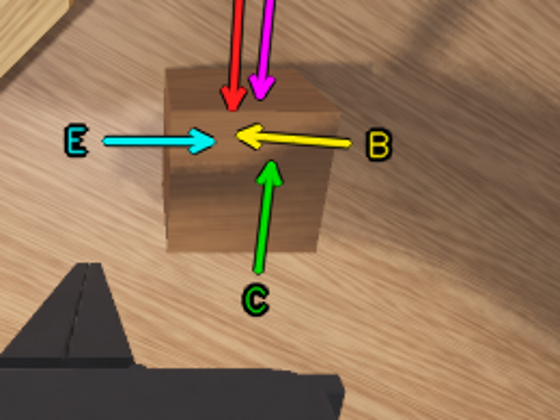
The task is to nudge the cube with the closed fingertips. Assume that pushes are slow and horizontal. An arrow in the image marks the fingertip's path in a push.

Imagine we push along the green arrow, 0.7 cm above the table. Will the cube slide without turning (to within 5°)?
No
